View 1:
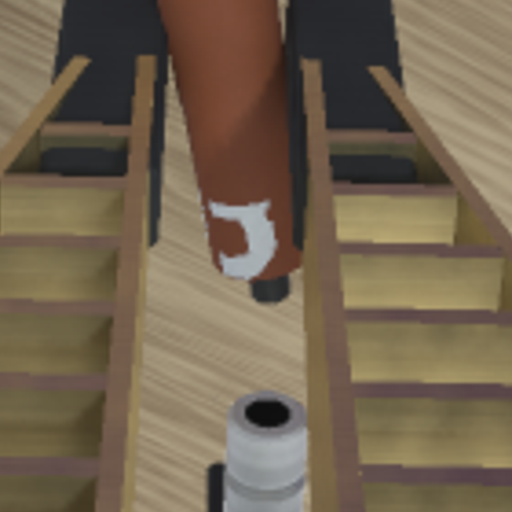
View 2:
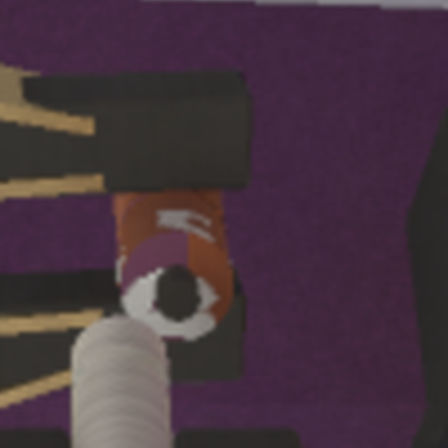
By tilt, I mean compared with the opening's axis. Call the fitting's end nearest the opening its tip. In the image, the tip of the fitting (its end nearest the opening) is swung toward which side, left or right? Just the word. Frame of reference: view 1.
right
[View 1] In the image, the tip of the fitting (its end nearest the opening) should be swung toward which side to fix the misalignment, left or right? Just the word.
left
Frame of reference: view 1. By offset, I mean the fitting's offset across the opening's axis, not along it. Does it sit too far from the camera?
Yes.
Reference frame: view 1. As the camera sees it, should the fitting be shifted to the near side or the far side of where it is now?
the near side
